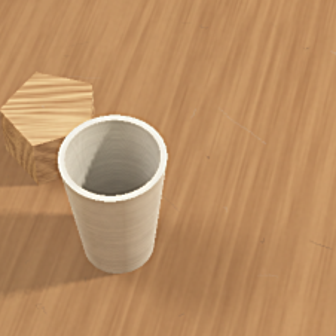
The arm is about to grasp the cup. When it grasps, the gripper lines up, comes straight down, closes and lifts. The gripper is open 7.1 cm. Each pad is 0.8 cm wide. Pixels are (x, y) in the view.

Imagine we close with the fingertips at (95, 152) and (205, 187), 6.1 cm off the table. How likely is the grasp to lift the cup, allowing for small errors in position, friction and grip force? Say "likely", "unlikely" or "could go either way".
unlikely
